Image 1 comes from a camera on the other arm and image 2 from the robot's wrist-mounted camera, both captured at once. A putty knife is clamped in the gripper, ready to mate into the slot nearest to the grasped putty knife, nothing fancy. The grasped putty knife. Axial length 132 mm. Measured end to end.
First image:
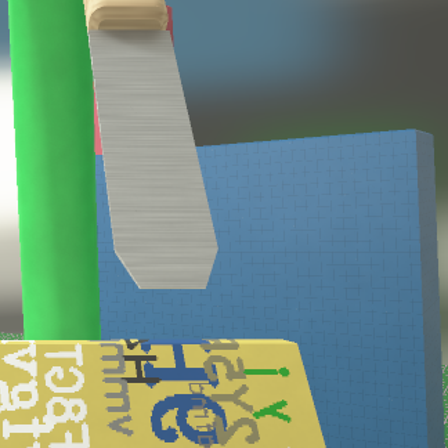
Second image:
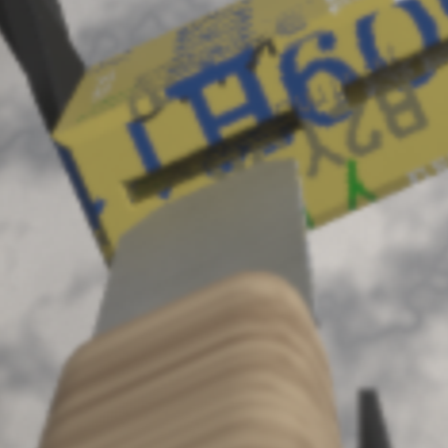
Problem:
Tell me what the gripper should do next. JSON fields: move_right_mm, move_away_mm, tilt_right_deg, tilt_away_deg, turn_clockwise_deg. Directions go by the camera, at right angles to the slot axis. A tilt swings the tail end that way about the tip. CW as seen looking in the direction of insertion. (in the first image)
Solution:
{"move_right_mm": -0.2, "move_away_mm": -0.4, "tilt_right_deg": 0, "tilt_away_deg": 0, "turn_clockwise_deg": 0}
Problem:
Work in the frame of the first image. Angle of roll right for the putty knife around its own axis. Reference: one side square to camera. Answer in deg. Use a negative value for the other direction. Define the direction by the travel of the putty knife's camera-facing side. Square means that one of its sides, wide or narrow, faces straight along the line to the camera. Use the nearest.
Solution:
15.7
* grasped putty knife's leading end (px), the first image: (172, 288)
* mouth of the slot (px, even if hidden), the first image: (184, 360)
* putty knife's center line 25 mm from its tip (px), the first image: (153, 177)
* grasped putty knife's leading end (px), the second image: (210, 186)
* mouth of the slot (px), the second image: (213, 157)
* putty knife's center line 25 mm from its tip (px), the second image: (205, 239)
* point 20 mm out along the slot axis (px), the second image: (210, 193)
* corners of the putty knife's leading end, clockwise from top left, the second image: (157, 207), (261, 160), (263, 165), (159, 212)
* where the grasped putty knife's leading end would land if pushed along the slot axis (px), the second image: (212, 161)
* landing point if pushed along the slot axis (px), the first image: (185, 362)
